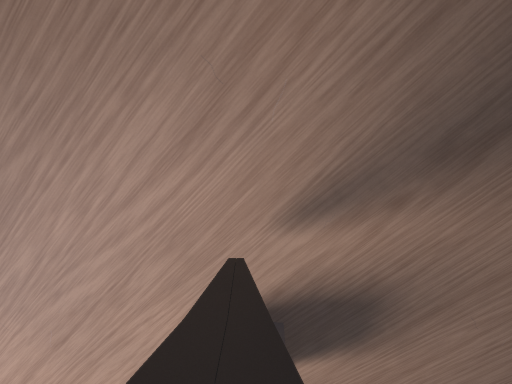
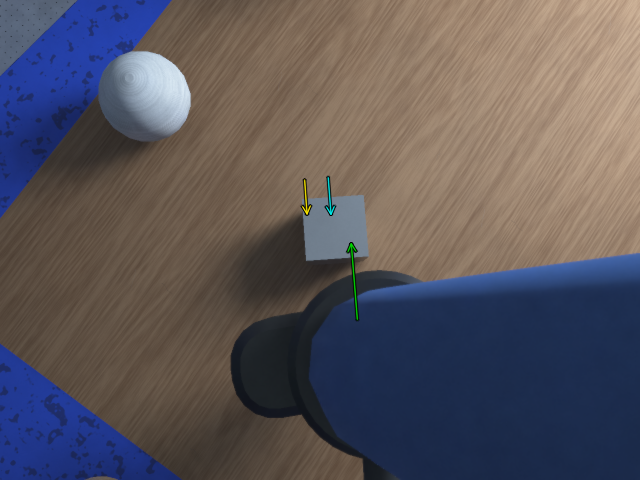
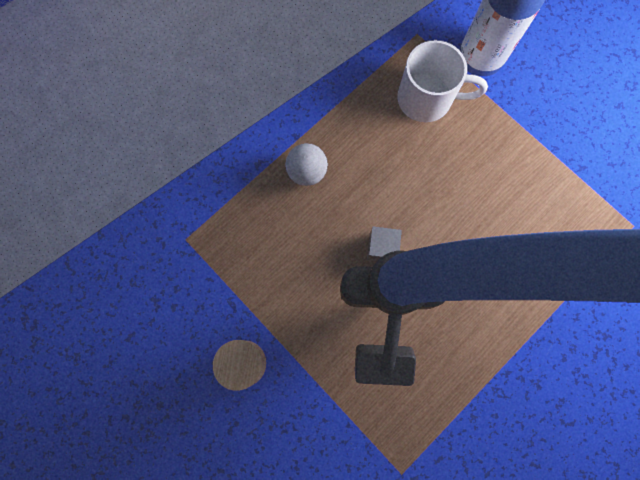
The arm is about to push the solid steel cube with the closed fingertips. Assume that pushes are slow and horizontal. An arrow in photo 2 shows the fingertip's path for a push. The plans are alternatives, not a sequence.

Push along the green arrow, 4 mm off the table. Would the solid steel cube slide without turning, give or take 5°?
No

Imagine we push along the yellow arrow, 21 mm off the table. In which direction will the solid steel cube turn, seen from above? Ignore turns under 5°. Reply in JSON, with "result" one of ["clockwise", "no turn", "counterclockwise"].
{"result": "counterclockwise"}
